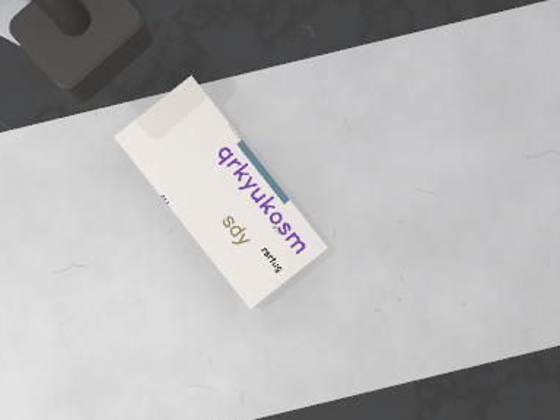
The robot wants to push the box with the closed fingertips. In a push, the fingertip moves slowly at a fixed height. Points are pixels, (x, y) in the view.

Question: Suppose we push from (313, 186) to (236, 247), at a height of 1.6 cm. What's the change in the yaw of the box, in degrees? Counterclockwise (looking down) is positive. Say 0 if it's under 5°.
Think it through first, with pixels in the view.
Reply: In the view, it goes mostly left.
The center of mass is at (222, 195).
The push's line passes below the center of mass.
Pushing left, below the center of mass, turns it clockwise.
Answer: -39
